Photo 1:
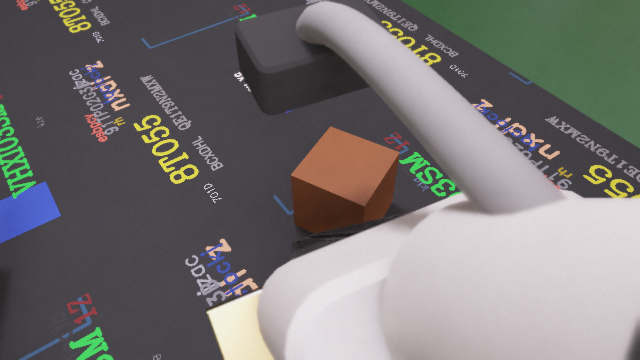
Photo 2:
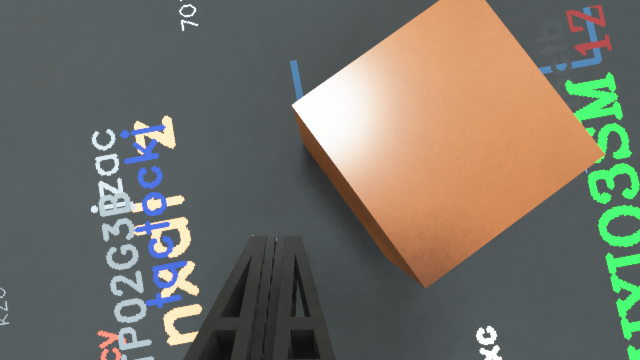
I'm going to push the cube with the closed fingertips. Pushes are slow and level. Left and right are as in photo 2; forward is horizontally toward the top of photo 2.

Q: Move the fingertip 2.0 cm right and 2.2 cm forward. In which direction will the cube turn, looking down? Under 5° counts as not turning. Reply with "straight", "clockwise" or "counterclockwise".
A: clockwise

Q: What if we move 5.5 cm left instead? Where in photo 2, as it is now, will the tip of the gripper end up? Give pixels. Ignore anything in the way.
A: (63, 247)

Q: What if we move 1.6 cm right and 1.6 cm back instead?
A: (339, 311)

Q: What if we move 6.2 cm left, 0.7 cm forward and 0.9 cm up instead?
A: (9, 220)
